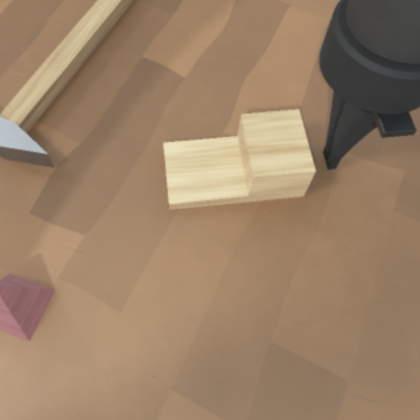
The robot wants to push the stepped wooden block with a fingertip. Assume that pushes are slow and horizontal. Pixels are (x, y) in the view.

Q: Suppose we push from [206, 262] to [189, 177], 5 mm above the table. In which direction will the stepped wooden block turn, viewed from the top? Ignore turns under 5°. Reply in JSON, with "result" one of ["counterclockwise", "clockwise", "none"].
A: {"result": "clockwise"}

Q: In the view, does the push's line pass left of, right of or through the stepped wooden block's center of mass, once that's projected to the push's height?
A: Left of it

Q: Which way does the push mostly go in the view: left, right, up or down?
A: up
